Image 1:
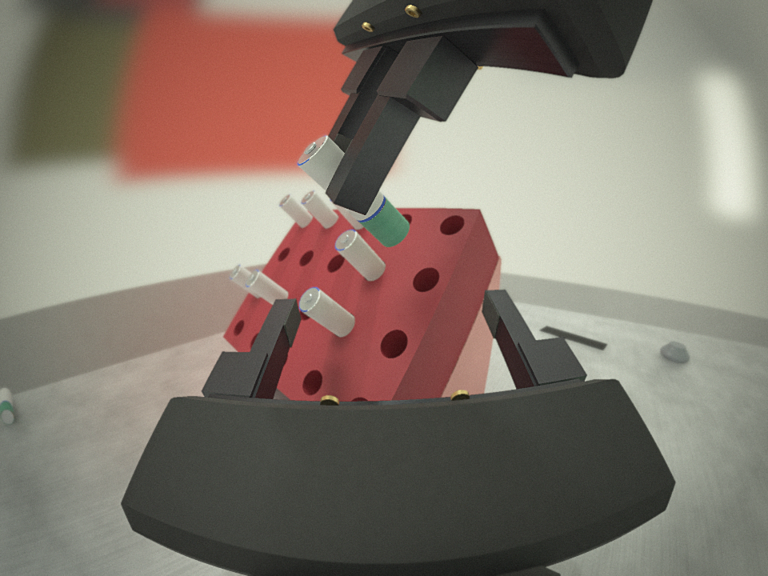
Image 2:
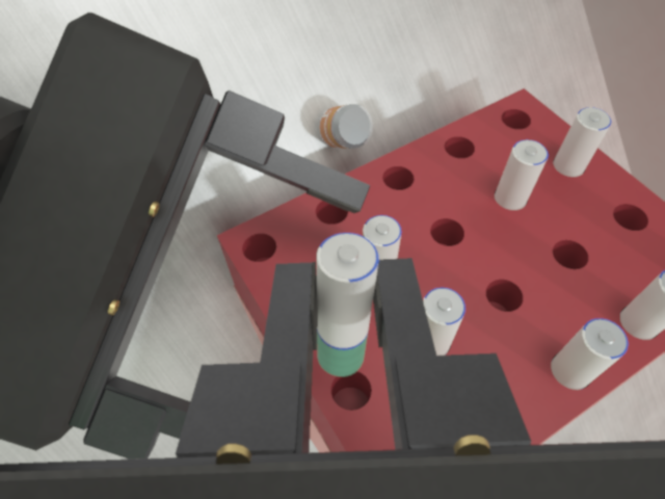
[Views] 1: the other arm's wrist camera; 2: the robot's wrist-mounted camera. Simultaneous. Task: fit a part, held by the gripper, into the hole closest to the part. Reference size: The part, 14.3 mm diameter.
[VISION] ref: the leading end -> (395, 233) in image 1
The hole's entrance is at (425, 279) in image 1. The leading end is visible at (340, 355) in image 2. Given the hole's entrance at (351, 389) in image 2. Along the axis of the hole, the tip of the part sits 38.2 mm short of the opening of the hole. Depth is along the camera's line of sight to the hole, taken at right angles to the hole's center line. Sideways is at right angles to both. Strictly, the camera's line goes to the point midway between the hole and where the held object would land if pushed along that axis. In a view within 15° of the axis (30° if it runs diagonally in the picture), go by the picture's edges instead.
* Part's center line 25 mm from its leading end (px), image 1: (357, 195)
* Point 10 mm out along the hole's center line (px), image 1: (417, 268)
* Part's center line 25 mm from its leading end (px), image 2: (343, 312)
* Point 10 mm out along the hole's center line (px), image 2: (351, 380)
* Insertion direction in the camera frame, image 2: [0.02, 0.55, 0.84]
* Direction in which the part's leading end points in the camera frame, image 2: [-0.02, 0.62, 0.79]
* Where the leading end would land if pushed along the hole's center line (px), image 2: (341, 394)
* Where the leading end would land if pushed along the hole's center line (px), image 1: (431, 281)
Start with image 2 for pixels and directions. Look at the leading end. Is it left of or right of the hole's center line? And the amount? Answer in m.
0.004 m left
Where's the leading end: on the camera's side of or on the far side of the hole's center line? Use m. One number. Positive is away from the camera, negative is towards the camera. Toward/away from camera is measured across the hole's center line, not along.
-0.002
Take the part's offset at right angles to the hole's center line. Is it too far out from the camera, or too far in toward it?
Too far in toward the camera, 2 mm.
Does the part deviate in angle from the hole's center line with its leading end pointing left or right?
Left
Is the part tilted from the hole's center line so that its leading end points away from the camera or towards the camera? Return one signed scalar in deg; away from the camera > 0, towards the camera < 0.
-5.1
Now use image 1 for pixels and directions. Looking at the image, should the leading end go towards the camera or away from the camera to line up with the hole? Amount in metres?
0.004 m away
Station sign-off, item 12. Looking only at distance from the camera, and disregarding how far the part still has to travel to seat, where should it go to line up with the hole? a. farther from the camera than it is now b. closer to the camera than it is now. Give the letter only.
a
